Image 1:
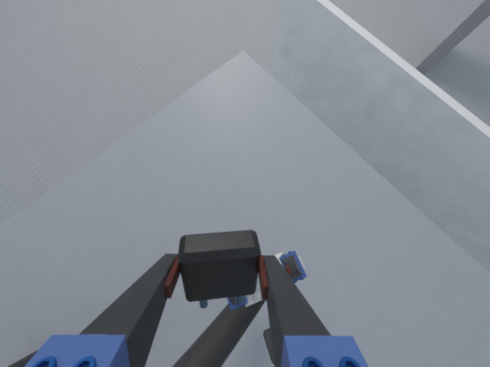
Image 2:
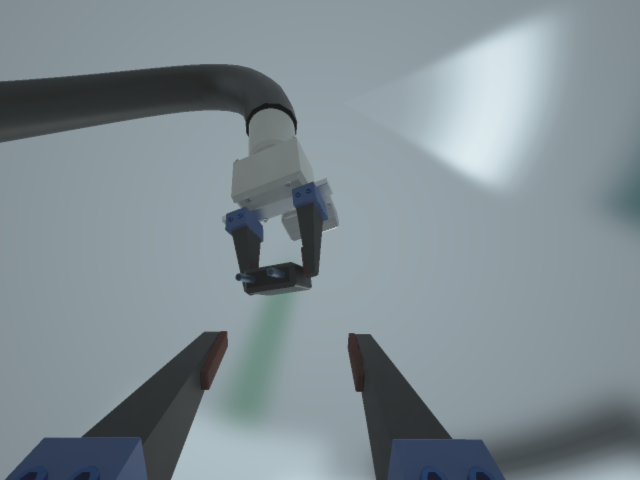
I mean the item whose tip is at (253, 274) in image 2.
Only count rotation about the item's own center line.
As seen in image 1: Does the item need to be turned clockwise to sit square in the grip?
Yes
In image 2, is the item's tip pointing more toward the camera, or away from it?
Toward
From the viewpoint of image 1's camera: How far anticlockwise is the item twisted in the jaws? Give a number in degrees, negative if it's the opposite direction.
7
